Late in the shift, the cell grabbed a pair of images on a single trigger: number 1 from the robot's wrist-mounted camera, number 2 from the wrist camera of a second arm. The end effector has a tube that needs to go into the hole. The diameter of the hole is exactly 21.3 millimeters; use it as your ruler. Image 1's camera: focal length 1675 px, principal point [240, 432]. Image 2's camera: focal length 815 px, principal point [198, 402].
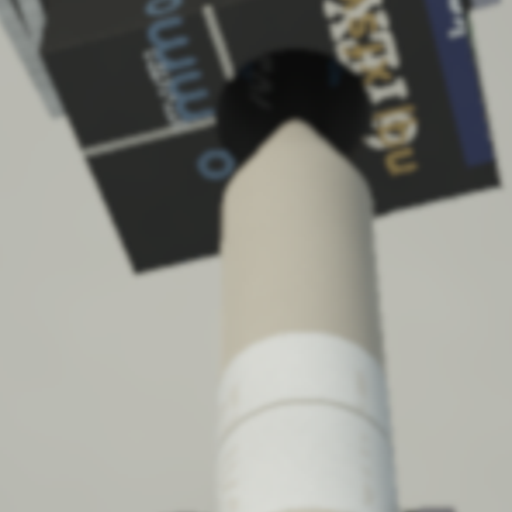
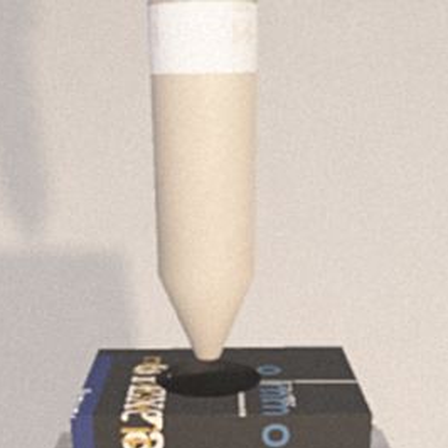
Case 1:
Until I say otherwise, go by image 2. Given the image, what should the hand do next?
It's lined up and straight, so guide it straight in.
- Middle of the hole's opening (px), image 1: [294, 118]
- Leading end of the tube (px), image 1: [295, 137]
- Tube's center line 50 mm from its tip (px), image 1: [302, 387]
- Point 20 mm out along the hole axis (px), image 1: [297, 205]
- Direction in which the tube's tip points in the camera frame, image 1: [0.01, -0.68, 0.73]
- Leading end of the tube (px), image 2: [207, 355]
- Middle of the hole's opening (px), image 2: [208, 377]
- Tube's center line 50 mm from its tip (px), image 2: [203, 82]
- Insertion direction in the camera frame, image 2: [0.02, 0.93, 0.38]
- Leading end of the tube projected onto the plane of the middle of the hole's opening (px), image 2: [208, 377]
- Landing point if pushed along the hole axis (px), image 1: [294, 118]
